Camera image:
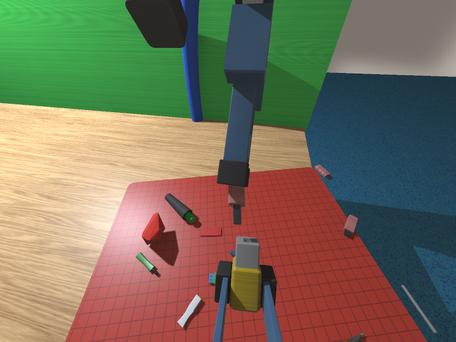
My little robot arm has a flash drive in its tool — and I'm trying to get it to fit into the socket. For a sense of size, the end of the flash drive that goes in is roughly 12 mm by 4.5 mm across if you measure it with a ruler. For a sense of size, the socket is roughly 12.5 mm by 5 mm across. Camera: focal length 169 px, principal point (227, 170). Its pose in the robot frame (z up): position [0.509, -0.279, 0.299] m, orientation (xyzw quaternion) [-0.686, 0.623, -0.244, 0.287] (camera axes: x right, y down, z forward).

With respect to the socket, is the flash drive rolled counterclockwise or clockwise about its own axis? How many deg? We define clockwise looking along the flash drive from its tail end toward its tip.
clockwise, 4°
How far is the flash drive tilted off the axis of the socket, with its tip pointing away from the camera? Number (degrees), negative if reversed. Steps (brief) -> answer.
If it were straight, the flash drive would be seen about 83° from end-on
It's seen about 91° from end-on
Its tail end leans 91 - 83 = 8° away from the camera, so its tip points towards the camera
So: -8
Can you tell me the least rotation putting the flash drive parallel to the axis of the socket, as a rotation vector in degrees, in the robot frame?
[3, -8, -4]
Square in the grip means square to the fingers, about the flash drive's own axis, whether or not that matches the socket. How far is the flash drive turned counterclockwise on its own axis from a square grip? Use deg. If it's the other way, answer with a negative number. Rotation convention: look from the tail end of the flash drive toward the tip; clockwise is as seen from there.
1
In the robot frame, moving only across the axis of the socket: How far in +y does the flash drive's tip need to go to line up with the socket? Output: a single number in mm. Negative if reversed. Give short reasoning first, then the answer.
Move right ≈ 6.7 mm, along [-0.01, -1.00, 0.01]
Move away from the camera ≈ 4.2 mm, along [0.55, -0.02, -0.83]
y: 6.7 × -1.0 + 4.2 × -0.02 = -6.8 mm
So: -6.8
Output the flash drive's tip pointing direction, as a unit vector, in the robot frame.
[-0.90, -0.09, -0.43]
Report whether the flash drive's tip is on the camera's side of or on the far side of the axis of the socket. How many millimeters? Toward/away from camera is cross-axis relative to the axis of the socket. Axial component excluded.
Hard to tell from this view: somewhere between 14.0 mm to the camera's side and 1.0 mm to the camera's side. I'd look again from closer, or from another side.
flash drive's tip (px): (237, 224)
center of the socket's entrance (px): (247, 240)
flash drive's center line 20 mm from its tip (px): (237, 193)
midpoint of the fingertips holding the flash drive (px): (234, 185)
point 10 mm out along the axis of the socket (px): (248, 224)
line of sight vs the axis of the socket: 79°
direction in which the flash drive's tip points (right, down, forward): [0.00, 0.95, -0.33]
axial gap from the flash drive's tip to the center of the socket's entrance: 9.8 mm
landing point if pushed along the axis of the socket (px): (236, 240)
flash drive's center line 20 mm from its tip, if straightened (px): (239, 193)
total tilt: 10°
